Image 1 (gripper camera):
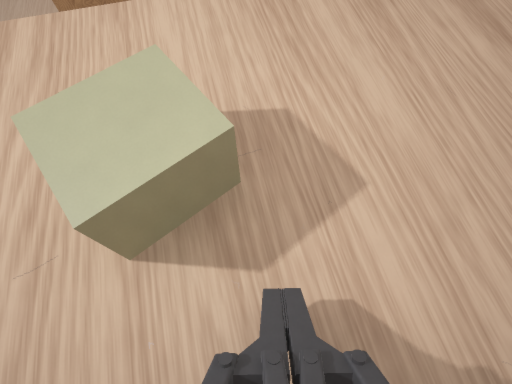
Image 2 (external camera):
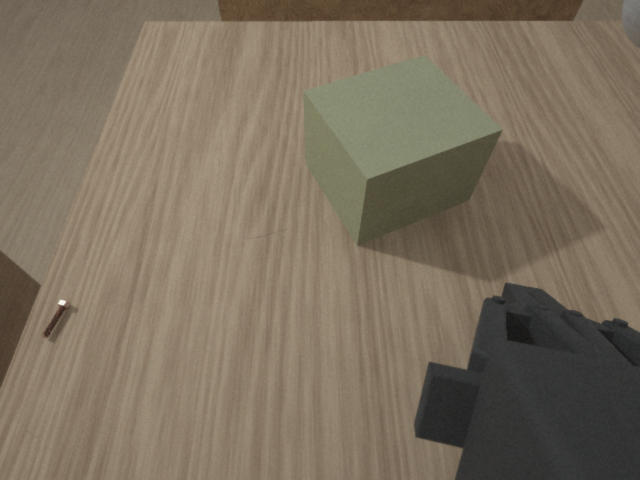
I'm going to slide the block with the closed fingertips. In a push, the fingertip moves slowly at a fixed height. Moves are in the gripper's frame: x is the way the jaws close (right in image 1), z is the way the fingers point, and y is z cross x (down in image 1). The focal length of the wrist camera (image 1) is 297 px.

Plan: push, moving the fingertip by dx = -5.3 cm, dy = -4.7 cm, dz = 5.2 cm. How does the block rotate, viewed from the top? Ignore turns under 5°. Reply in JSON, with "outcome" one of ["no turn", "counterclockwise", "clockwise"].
{"outcome": "counterclockwise"}

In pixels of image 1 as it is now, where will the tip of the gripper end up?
(175, 162)

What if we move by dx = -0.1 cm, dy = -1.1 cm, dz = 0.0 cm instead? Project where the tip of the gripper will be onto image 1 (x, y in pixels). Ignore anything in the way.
(280, 277)

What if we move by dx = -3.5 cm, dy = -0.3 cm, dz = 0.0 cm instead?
(199, 296)

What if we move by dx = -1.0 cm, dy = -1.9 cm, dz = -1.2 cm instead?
(257, 283)

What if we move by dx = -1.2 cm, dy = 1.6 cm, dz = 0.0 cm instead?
(254, 327)

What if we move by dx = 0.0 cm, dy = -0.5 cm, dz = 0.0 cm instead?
(281, 290)
